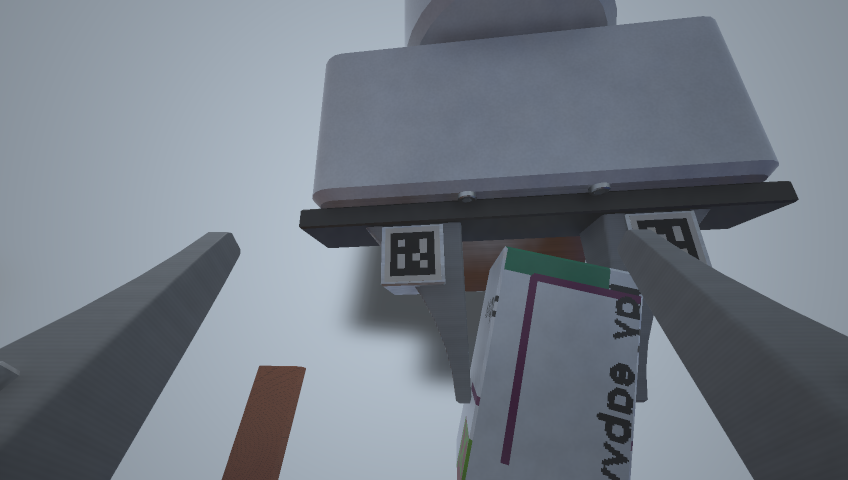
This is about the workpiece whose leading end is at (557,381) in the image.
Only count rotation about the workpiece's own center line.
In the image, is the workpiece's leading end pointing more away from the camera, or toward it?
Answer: toward
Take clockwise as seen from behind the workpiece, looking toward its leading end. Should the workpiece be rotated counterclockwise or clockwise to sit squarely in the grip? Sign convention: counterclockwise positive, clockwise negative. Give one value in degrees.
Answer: -15
